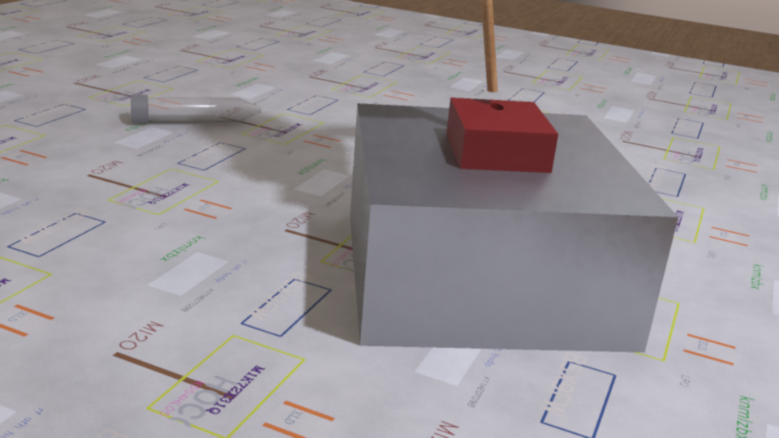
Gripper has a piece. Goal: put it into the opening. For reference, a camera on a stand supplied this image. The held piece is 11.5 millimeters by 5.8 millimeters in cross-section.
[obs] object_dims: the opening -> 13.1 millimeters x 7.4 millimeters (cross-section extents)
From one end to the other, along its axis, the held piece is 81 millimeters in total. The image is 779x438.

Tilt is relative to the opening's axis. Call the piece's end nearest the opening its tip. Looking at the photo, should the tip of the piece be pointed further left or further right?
It should be pointed further left.
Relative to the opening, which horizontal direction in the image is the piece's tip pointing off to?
Right
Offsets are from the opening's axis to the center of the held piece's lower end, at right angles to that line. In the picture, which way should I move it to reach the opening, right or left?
right
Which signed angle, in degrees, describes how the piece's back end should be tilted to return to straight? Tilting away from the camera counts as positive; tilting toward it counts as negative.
-4.8°
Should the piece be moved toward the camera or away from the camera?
toward the camera
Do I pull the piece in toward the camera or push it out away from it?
Pull it in toward the camera, 5 mm.
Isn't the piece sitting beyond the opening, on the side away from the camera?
Yes
